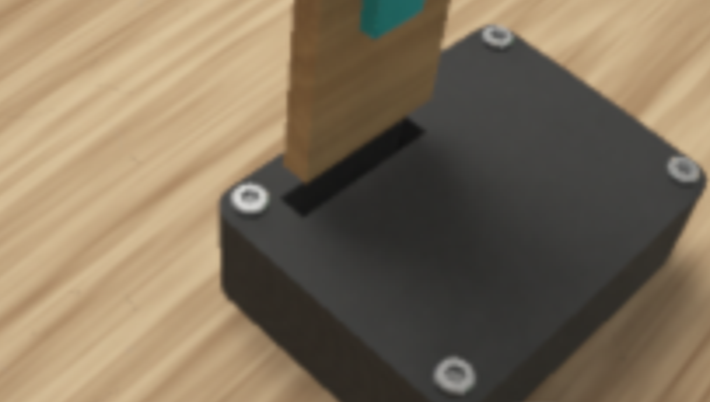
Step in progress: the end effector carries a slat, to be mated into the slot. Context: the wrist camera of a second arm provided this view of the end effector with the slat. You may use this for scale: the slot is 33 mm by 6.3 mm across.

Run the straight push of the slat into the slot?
Yes. It's lined up and straight, so guide it straight in.
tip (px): (360, 131)
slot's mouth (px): (355, 163)
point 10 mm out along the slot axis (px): (360, 126)
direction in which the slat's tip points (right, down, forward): [-0.08, 0.55, 0.83]
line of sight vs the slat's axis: 44°
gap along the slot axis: 8.7 mm
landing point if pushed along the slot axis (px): (355, 163)
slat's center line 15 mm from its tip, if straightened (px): (368, 70)
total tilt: 0°
